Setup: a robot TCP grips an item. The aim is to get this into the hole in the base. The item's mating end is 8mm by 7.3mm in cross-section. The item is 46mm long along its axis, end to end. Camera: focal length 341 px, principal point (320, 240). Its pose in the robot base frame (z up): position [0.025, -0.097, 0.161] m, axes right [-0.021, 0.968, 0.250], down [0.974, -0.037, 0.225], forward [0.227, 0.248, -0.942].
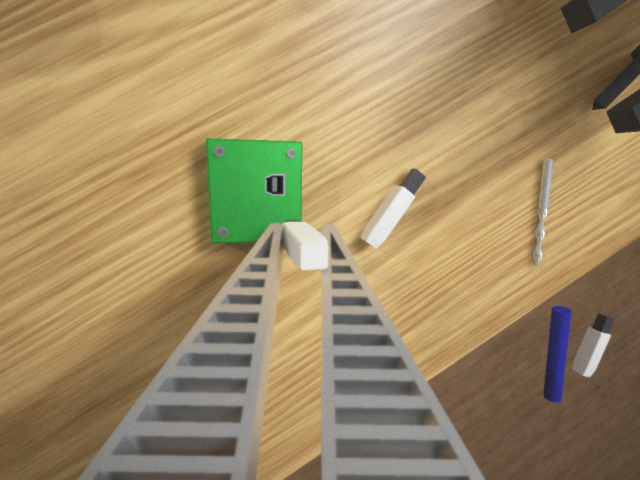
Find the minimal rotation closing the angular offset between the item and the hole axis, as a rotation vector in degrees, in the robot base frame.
[0, 0, 0]
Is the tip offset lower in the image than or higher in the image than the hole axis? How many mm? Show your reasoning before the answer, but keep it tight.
Tip at (289, 228), hole at (275, 184)
Gap along the axis ≈ 12.7 mm
Pushed straight in, it lands at (285, 223)
Its miss has a component of 38.7 px toward the bottom of the picture
Scale that way ≈ 2.13 px/mm
Offset = 38.7 / 2.13 = 18.2 mm
So: 18.2 mm lower
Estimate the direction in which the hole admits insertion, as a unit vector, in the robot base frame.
[0.00, 0.00, -1.00]
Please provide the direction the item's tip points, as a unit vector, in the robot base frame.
[0.00, -0.01, -1.00]
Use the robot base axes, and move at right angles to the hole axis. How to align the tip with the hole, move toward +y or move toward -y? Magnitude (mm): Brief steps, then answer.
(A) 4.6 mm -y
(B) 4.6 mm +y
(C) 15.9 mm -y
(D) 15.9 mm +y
Move to the right ≈ -4.2 mm, along [-0.02, 1.00, 0.00]
Move toward the bottom of the picture ≈ -18.2 mm, along [1.00, 0.02, 0.00]
y: -4.2 × 1.0 + -18.2 × 0.02 = -4.6 mm
So: A
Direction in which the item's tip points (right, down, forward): [-0.26, -0.22, 0.94]
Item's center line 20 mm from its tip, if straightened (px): (297, 238)
